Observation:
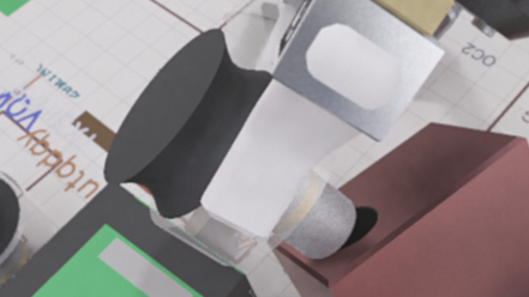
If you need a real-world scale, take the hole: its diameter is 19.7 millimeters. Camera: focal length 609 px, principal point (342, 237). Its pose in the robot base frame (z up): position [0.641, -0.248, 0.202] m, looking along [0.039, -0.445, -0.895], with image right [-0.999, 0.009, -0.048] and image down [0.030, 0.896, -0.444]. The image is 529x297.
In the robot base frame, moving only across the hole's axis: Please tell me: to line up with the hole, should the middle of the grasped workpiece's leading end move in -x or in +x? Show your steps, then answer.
Move right ≈ 3.4 mm, along [-0.89, -0.43, 0.17]
Move away from the camera ≈ 3.6 mm, along [0.25, -0.76, -0.60]
x: 3.4 × -0.89 + 3.6 × 0.25 = -2.1 mm
Answer: -x
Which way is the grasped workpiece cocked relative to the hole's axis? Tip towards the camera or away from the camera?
Away
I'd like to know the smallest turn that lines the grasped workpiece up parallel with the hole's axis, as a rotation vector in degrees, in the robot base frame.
[13, -11, -14]
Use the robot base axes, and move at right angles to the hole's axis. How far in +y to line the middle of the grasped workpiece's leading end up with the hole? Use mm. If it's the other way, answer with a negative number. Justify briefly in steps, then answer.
Move right ≈ 3.4 mm, along [-0.89, -0.43, 0.17]
Move away from the camera ≈ 3.6 mm, along [0.25, -0.76, -0.60]
y: 3.4 × -0.43 + 3.6 × -0.76 = -4.2 mm
Answer: -4.2
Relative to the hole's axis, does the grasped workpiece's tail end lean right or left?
Left
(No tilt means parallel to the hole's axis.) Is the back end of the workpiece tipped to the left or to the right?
left
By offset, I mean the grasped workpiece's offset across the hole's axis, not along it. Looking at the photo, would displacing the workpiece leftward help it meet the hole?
No
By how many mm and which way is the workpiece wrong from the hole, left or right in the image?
3.4 mm left
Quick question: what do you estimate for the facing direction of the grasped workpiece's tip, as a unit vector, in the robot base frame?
[-0.62, 0.19, -0.77]
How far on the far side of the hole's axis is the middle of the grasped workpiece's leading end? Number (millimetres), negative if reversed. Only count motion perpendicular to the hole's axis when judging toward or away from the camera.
-3.6
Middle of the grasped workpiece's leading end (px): (329, 229)
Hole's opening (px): (344, 228)
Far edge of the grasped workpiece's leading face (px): (319, 213)
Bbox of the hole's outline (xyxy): [312, 206, 377, 251]
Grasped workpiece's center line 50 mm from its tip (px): (175, 114)
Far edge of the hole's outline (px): (336, 215)
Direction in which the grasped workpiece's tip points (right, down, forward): [0.65, 0.49, 0.58]
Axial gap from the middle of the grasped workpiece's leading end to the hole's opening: 3.7 mm
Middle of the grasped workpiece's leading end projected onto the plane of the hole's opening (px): (336, 240)
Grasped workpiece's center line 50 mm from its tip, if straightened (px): (232, 55)
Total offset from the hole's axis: 5.0 mm
